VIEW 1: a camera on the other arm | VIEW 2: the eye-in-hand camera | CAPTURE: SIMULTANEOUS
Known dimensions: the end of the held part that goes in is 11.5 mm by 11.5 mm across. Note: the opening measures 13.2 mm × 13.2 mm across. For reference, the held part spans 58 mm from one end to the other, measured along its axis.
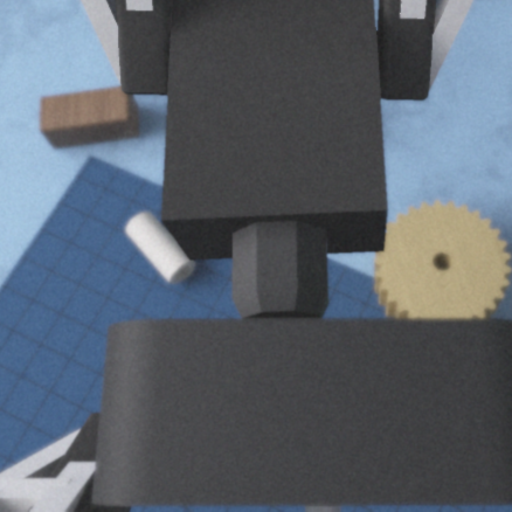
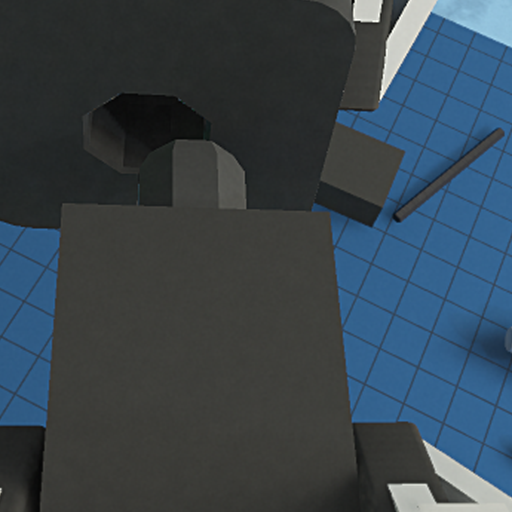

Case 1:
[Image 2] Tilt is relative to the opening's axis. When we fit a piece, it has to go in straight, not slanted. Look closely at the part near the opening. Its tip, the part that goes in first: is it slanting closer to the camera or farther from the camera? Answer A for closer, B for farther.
A

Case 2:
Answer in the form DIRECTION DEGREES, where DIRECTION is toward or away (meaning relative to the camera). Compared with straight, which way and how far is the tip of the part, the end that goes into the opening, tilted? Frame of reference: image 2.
toward 4

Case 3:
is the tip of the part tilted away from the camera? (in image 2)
no

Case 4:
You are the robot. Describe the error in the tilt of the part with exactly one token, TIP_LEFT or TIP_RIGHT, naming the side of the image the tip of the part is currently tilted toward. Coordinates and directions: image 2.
TIP_LEFT

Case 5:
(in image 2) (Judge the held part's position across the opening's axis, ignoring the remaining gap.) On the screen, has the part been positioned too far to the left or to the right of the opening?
It has been positioned too far to the right.

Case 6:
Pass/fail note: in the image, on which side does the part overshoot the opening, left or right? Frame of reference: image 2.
Right
